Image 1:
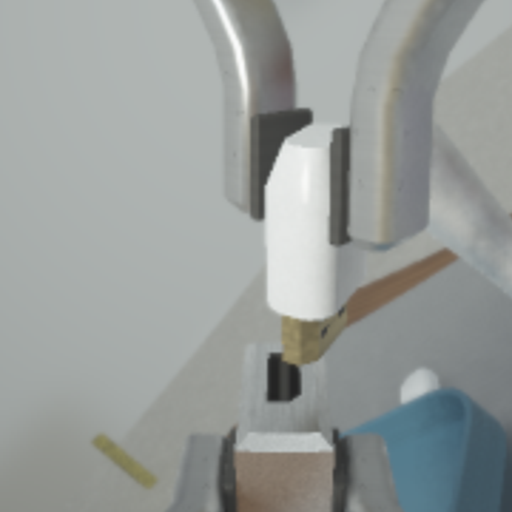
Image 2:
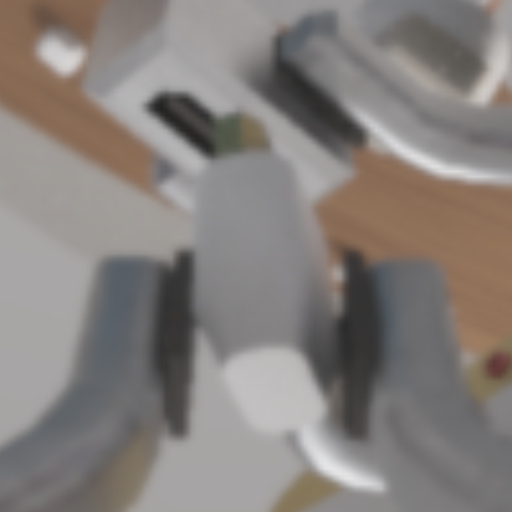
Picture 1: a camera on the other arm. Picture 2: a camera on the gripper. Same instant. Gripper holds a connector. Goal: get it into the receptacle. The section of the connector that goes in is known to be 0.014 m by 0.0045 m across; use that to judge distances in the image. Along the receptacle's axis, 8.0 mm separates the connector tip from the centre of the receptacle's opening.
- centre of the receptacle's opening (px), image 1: (284, 376)
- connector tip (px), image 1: (318, 341)
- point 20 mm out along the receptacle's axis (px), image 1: (284, 262)
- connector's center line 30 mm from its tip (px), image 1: (319, 151)
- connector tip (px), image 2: (255, 160)
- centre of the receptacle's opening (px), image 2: (206, 133)
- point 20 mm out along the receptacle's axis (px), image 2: (199, 244)
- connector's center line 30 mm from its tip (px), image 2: (273, 371)
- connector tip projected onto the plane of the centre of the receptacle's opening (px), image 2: (255, 120)
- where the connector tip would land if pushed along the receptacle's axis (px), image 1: (317, 384)

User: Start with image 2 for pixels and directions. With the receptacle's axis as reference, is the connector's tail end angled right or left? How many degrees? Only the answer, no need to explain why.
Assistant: right, 2°

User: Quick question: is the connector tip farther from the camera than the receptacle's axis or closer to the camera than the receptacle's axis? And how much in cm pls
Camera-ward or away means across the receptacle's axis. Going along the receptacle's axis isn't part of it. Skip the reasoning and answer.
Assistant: closer, 0.20 cm

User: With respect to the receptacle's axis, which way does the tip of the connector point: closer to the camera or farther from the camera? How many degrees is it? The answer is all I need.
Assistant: closer, 3°

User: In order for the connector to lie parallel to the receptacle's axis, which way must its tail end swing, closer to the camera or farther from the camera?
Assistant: closer

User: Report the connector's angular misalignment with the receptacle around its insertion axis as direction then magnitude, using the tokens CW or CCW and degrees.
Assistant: CW 28

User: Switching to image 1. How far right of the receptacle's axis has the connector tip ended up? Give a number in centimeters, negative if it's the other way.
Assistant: 0.51

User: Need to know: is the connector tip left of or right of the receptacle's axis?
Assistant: right

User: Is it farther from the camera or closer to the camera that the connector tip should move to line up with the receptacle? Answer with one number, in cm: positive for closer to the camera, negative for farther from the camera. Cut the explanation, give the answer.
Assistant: -0.22

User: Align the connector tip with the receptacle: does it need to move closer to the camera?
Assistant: no
